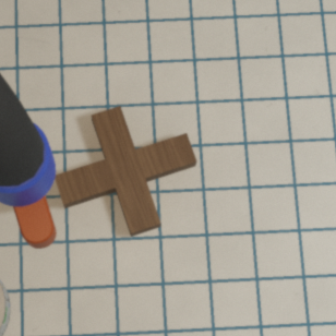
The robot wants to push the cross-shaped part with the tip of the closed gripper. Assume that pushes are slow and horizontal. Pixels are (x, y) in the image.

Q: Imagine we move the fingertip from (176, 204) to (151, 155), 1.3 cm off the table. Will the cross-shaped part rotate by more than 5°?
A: Yes
